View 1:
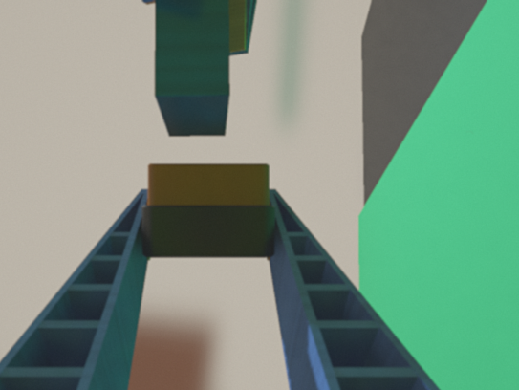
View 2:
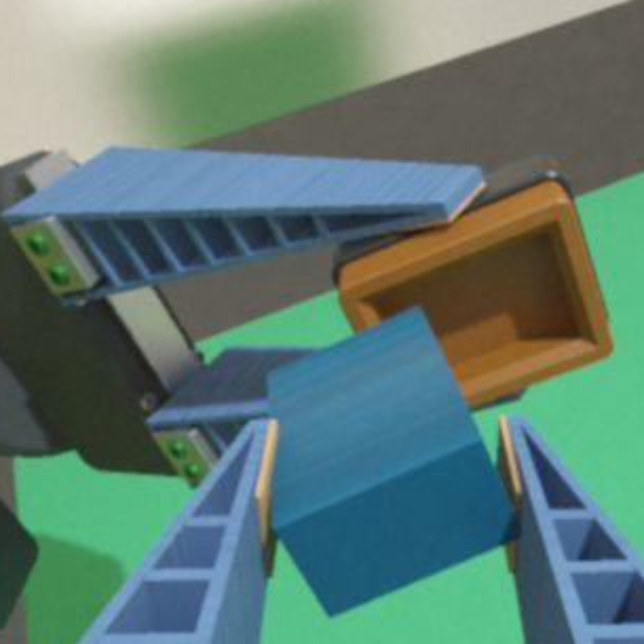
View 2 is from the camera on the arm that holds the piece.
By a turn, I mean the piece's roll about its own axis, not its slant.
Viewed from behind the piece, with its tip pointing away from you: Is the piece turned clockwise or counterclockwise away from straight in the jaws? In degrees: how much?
counterclockwise, 22°
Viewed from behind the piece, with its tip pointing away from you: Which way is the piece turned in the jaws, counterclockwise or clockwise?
counterclockwise
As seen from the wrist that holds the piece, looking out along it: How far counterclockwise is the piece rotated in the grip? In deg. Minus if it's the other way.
22
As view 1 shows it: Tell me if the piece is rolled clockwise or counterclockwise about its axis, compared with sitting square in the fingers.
clockwise
